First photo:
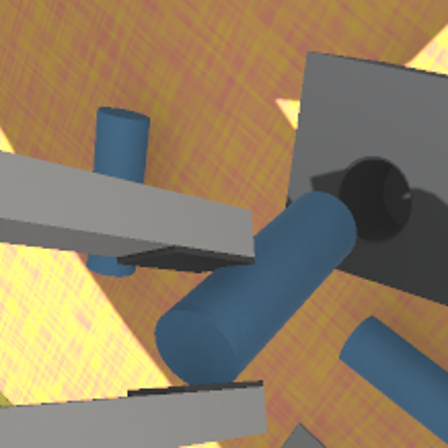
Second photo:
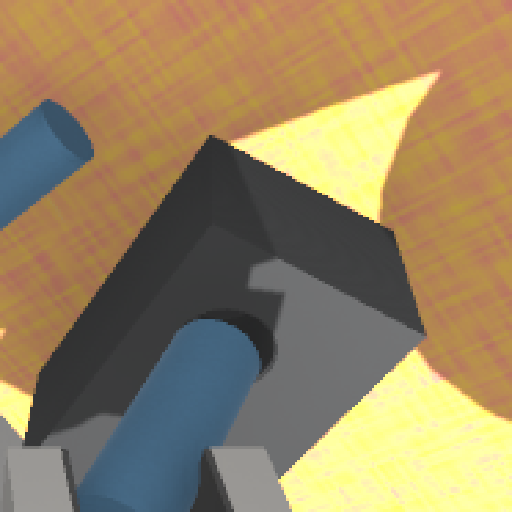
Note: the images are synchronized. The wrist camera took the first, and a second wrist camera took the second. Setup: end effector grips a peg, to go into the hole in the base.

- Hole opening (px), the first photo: (372,201)
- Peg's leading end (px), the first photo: (322,227)
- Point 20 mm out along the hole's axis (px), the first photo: (324,210)
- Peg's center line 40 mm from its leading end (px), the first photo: (221,326)
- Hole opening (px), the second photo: (225,350)
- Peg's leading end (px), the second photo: (214,357)
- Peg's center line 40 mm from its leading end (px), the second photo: (131,503)
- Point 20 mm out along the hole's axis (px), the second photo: (227,420)
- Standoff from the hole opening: 11 mm
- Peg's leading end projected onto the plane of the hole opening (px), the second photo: (214,319)
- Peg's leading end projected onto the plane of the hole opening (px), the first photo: (349,220)

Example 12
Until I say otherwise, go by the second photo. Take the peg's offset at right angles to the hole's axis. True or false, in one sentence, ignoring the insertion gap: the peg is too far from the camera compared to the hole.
False, it is not too far from the camera.

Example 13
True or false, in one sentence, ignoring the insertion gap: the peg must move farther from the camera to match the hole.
True, it must move farther from the camera.

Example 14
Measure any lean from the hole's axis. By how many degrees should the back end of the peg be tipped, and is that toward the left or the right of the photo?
17°, toward the right.

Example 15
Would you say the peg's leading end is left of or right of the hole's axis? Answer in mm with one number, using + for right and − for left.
-2
